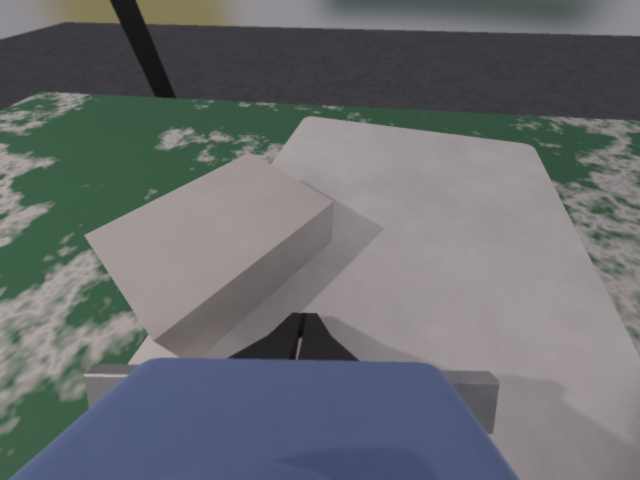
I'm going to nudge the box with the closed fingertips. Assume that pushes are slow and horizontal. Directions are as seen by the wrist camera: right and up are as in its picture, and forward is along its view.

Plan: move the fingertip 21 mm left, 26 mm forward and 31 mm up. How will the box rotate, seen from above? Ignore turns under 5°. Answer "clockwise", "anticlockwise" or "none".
anticlockwise

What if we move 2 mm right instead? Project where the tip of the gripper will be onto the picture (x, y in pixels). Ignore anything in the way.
(308, 316)

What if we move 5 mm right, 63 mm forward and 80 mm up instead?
(315, 195)

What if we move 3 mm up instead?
(304, 311)
